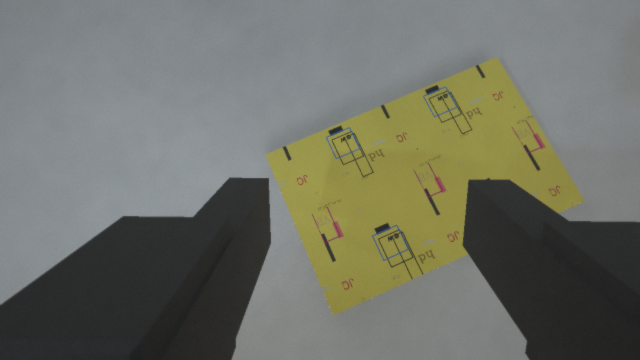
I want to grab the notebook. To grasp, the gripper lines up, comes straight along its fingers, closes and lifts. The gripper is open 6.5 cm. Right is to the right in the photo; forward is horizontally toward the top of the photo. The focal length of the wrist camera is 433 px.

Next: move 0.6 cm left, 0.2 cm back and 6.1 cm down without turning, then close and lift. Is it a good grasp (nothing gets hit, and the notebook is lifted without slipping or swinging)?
No.

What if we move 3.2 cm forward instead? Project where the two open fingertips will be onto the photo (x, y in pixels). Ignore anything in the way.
(272, 122) and (457, 122)

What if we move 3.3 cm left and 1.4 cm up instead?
(156, 202) and (367, 204)

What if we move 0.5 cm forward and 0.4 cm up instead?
(268, 194) and (467, 195)

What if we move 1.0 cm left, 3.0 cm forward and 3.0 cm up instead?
(223, 90) and (450, 89)

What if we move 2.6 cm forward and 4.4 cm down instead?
(286, 172) and (431, 173)

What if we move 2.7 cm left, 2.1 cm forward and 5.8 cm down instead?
(233, 191) and (368, 192)

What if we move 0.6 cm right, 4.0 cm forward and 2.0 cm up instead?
(282, 74) and (491, 73)
